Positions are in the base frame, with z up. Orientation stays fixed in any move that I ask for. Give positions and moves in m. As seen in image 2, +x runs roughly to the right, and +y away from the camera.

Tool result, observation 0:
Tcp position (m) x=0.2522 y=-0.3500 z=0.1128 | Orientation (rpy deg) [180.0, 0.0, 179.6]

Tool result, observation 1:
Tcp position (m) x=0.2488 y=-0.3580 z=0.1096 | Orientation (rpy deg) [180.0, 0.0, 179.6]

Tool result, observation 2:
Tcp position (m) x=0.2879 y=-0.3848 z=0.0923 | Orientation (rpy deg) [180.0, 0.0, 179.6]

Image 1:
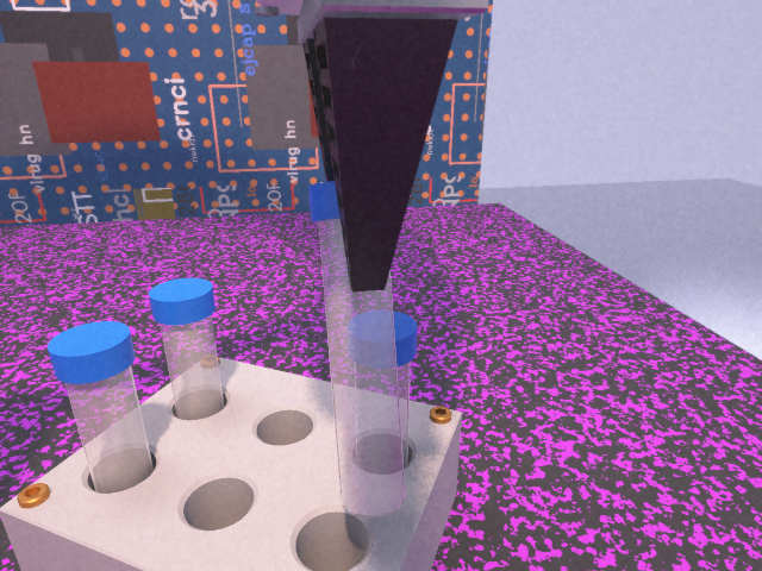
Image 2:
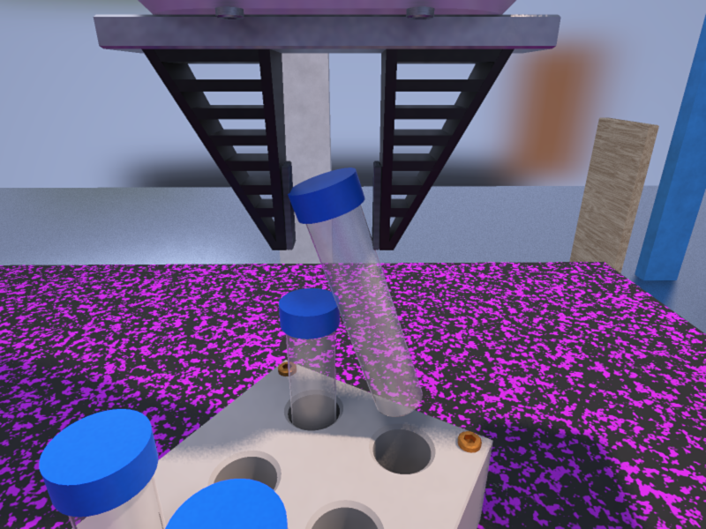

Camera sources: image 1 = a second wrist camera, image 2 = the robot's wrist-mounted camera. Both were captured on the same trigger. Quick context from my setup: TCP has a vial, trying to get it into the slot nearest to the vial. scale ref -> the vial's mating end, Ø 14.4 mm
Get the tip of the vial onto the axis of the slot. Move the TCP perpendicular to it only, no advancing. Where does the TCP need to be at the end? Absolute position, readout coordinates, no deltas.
x=0.2879 y=-0.3942 z=0.0923
